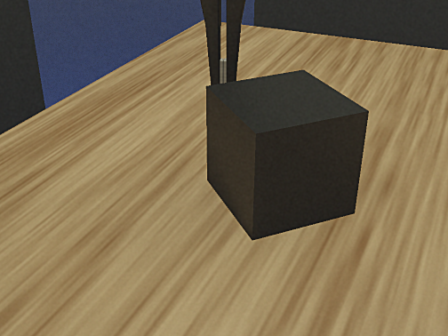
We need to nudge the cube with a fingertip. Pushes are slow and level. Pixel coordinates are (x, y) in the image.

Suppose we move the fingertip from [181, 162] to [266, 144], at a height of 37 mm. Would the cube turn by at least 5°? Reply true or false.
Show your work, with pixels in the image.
In the image, it goes mostly right.
The center of mass is at [279, 149]. Projected to the push's height, it's at [280, 141].
The push's line passes through the center of mass.
Pushing right, through the center of mass, slides it with almost no turn.
Answer: false
